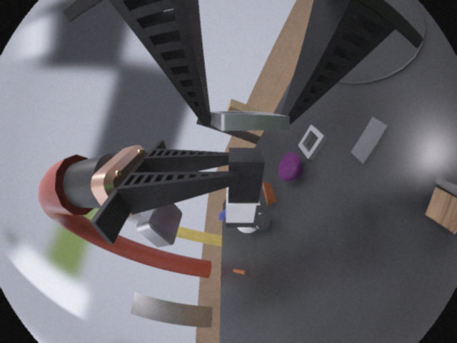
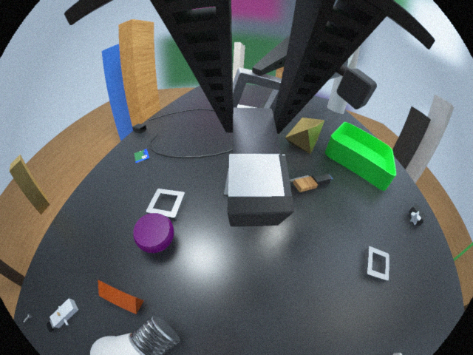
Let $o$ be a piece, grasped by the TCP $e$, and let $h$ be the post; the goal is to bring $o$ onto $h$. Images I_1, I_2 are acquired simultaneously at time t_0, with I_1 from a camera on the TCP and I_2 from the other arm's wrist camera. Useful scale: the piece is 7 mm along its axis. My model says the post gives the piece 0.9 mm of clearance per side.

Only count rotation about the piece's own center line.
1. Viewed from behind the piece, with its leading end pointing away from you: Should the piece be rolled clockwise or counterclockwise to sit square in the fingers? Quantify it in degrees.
Clockwise, 17°
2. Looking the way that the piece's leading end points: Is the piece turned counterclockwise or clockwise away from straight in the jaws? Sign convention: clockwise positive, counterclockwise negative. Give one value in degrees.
-17
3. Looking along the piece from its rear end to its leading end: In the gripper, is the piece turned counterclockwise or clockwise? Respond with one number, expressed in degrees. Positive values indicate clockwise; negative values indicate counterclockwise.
-17
